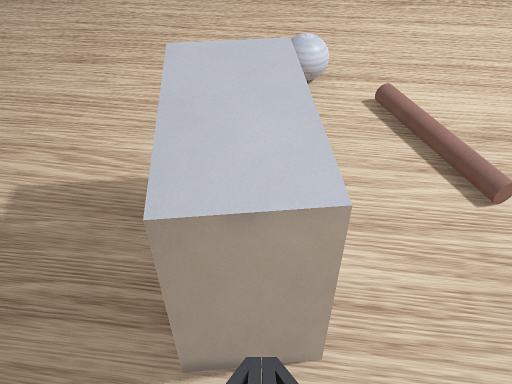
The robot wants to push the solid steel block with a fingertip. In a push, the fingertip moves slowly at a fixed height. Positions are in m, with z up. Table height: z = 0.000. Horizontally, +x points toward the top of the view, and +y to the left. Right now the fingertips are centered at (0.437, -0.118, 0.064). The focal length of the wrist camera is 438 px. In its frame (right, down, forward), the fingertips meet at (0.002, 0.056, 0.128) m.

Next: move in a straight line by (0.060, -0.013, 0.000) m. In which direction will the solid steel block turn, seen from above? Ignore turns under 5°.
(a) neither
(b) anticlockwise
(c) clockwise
b

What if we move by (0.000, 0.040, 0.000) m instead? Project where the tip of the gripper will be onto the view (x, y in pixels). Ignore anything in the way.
(123, 382)

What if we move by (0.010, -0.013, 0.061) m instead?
(323, 210)

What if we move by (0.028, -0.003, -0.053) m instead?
(268, 372)

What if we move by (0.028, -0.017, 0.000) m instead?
(309, 299)
